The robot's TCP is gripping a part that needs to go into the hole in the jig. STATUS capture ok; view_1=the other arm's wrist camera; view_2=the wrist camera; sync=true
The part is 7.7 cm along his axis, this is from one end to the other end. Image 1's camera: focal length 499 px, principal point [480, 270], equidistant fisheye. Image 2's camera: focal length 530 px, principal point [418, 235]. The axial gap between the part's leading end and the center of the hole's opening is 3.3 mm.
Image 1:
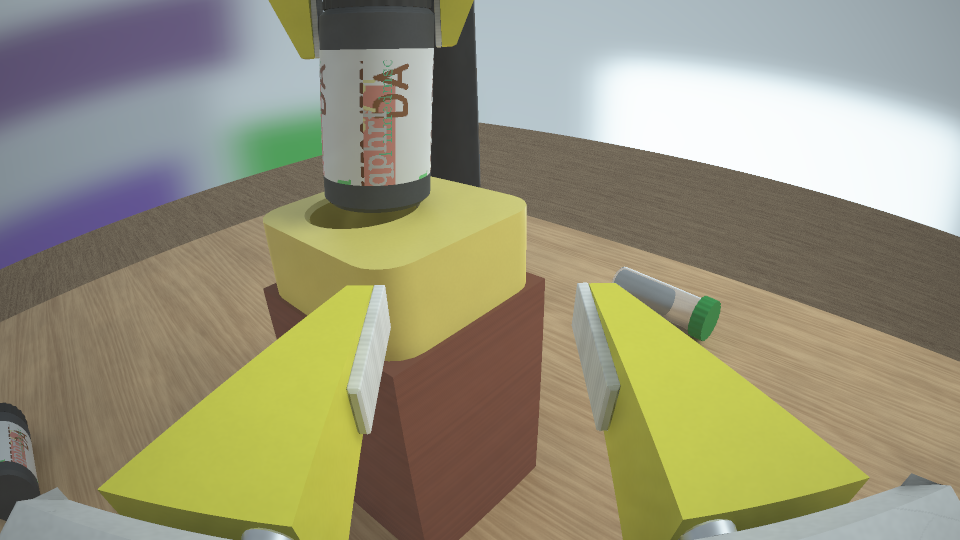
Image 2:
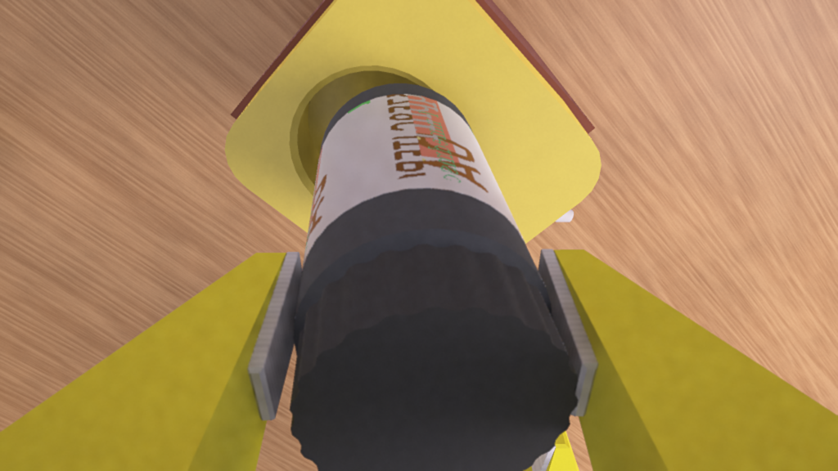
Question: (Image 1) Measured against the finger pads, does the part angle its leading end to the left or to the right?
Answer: Left
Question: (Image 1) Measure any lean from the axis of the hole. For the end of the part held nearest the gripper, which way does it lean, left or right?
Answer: right
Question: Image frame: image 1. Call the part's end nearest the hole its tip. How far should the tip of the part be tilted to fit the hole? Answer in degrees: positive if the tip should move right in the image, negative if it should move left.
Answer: +4.6°
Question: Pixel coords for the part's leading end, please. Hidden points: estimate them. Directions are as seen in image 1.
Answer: [377, 196]
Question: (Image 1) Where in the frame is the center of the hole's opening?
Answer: [362, 206]
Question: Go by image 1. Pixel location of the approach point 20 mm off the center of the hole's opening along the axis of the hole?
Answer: [355, 152]
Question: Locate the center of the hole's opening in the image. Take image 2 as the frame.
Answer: [374, 150]
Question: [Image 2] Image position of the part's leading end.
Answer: [398, 156]
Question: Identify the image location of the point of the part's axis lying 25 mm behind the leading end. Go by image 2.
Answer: [405, 207]
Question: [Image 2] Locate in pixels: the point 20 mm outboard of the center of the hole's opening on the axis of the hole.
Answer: [369, 188]
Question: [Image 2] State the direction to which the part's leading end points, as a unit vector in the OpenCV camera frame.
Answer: [-0.09, -0.54, 0.84]
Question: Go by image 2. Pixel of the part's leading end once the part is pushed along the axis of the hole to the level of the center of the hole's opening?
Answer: [398, 151]
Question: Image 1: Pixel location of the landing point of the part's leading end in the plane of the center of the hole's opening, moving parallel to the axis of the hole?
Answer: [378, 205]
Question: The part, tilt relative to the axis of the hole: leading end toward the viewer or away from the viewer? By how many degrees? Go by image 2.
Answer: 0.7° away
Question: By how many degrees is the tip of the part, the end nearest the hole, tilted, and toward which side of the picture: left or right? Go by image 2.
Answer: 4.6° to the left
